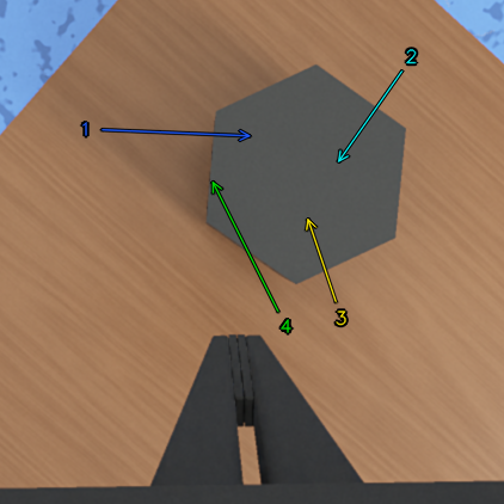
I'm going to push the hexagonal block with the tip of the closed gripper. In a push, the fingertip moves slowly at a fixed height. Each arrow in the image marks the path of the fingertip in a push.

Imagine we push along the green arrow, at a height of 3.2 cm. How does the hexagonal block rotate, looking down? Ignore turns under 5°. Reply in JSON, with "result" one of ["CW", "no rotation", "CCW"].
{"result": "CW"}
